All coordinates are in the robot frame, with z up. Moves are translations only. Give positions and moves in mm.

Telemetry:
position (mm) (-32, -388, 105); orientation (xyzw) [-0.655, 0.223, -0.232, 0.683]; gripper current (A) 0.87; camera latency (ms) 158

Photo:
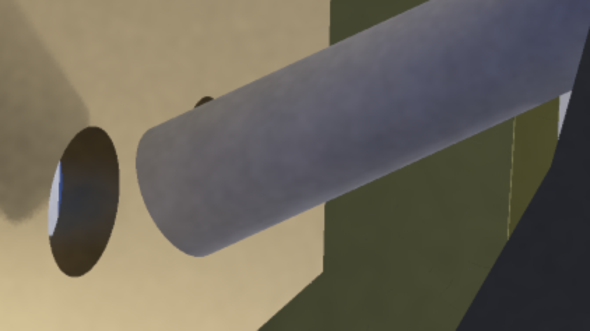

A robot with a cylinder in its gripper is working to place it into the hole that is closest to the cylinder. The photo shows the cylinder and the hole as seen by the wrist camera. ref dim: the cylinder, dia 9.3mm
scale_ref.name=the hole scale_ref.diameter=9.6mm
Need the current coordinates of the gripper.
(-32, -388, 105)
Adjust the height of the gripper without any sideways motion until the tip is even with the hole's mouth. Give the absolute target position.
(-32, -388, 100)
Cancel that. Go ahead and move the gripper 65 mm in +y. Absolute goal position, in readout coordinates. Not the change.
(-32, -323, 105)
